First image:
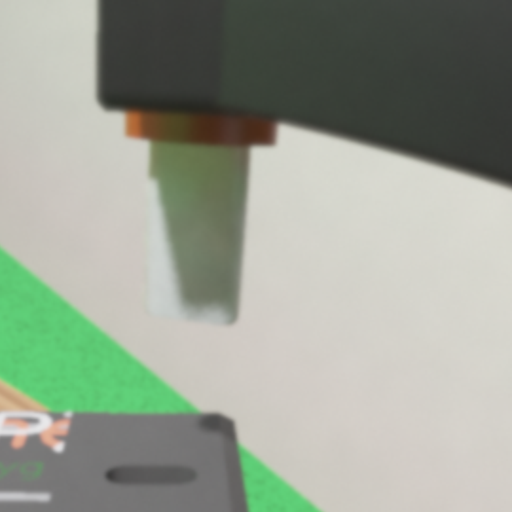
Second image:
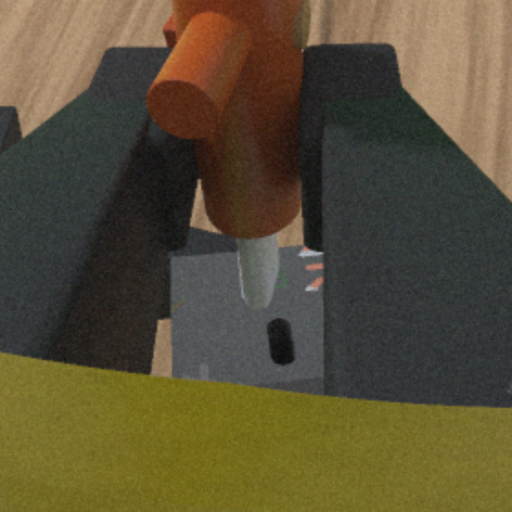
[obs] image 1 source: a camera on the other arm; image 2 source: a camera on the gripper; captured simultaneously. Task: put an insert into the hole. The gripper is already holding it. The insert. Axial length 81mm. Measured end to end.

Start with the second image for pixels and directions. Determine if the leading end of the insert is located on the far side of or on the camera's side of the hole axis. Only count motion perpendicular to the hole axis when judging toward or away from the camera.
Camera's side
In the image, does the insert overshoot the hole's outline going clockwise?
Yes.
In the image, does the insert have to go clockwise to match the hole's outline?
No.
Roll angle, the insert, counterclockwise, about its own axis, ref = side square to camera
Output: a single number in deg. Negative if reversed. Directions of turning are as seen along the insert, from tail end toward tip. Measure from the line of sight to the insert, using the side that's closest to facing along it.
-16
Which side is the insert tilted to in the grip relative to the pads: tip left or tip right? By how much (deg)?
0 degrees
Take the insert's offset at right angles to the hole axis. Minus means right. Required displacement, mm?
-1.6 mm
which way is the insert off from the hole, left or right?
left
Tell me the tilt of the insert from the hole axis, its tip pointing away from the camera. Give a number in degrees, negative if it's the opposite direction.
3
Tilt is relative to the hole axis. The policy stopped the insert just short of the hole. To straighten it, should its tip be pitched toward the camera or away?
Its tip should be pitched toward the camera.
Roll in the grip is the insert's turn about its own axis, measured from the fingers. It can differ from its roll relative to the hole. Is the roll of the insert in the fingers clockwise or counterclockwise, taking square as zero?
Clockwise
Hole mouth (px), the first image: (151, 474)
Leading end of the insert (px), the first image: (190, 315)
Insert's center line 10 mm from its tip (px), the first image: (197, 194)
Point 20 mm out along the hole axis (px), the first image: (148, 262)
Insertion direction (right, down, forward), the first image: [0.00, 0.91, 0.41]
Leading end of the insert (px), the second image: (262, 284)
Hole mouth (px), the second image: (281, 341)
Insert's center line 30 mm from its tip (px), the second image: (243, 80)
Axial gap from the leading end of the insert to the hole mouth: 15.9 mm
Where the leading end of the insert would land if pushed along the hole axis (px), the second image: (271, 362)
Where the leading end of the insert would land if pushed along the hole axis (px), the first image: (188, 484)
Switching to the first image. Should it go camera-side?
No.
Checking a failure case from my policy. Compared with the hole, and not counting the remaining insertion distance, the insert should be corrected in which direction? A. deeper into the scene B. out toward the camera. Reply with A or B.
A
